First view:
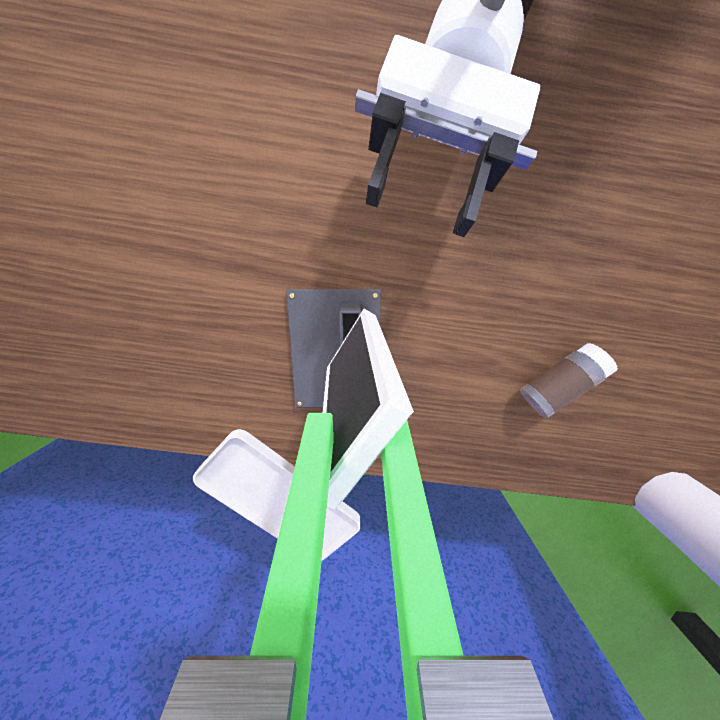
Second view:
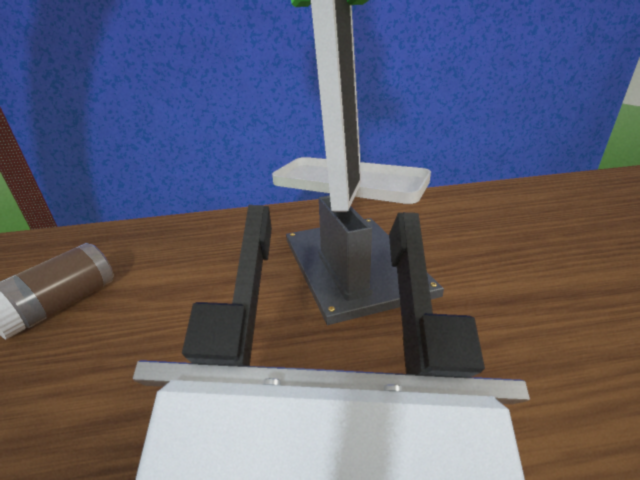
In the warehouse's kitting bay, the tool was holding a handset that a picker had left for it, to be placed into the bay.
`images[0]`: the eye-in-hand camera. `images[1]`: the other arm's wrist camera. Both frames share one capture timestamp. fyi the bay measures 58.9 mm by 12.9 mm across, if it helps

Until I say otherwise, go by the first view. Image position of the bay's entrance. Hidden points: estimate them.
(350, 349)

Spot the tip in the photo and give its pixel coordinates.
(350, 341)

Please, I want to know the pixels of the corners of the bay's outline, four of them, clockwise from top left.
(342, 314), (358, 314), (358, 381), (343, 381)

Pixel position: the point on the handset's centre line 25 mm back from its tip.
(351, 353)

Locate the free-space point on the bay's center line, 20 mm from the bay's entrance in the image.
(350, 356)

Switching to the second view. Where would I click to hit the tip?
(348, 196)

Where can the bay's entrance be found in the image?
(342, 210)

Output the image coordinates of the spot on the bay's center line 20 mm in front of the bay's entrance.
(342, 184)

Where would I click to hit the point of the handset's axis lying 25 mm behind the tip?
(345, 160)

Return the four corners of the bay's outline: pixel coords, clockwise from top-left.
(321, 197), (337, 195), (367, 226), (349, 230)

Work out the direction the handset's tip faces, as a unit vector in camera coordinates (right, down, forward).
[0.12, 0.89, 0.44]

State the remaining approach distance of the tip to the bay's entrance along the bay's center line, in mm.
15.0 mm

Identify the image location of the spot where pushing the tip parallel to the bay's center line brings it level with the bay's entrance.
(348, 216)

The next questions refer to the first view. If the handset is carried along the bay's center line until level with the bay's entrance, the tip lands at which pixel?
(350, 337)

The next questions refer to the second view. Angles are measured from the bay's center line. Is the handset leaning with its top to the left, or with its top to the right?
Top to the left

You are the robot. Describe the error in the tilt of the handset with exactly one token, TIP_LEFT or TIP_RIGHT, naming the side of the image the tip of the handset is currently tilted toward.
TIP_RIGHT

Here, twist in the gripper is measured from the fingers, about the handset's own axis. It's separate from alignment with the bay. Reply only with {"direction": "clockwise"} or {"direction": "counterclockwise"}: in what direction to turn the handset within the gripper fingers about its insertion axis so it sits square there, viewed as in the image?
{"direction": "counterclockwise"}

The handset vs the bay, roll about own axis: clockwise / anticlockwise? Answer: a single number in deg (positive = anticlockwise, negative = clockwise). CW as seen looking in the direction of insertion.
-31.4

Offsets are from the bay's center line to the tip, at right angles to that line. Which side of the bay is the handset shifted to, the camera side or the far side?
The camera side, 9.8 mm.

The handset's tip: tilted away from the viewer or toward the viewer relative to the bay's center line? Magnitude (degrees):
4.0 degrees toward

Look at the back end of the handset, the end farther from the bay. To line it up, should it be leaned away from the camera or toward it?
Toward it
